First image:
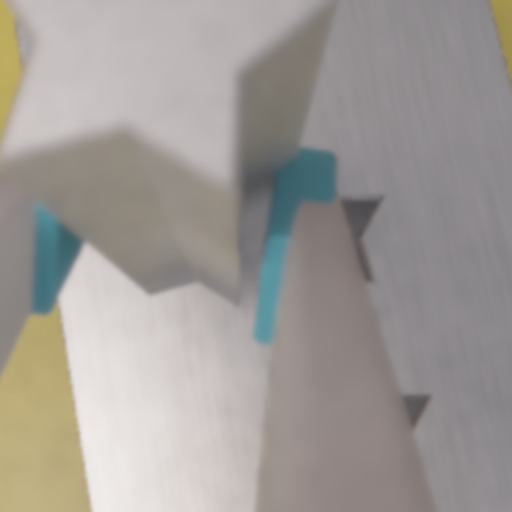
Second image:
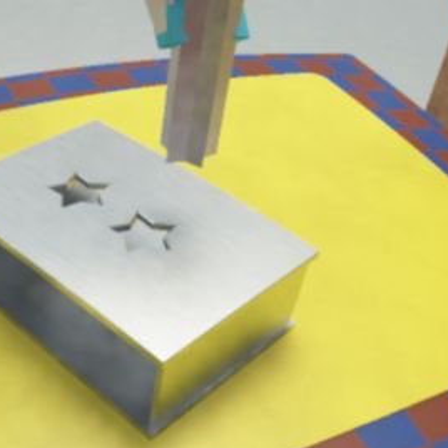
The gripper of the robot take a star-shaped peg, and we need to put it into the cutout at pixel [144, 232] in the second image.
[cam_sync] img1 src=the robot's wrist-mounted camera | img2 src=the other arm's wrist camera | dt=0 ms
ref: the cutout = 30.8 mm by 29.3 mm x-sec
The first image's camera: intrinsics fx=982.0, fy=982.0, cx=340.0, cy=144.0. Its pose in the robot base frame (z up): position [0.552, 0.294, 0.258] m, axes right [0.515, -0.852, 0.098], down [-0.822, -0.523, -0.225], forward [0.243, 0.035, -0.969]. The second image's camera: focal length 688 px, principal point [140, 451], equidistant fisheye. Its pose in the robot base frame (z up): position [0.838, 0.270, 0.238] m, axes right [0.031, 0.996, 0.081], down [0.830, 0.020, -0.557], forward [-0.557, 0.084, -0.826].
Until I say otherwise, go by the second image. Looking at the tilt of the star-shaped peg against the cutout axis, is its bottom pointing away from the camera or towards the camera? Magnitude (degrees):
0°
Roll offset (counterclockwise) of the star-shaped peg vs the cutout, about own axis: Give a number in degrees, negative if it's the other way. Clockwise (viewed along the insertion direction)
-19
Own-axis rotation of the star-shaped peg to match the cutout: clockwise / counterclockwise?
Counterclockwise
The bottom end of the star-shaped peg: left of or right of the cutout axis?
Right
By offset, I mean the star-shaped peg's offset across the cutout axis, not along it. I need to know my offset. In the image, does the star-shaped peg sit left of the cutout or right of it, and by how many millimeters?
Right of it, 14 mm
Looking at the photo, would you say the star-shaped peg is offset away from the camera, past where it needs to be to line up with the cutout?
Yes
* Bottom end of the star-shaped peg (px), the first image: [204, 241]
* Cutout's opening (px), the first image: [318, 233]
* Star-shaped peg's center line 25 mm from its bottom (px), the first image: [198, 221]
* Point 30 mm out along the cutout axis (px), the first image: [330, 211]
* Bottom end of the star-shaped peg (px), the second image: [186, 154]
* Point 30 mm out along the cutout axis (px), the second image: [150, 178]
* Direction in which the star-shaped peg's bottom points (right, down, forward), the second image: [-0.08, 0.56, 0.83]
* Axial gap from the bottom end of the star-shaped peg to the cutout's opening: 33 mm
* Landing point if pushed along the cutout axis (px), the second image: [178, 211]
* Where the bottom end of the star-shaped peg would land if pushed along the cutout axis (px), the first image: [209, 261]
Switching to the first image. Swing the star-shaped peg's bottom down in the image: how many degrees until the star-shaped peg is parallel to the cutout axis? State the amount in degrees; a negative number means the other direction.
0
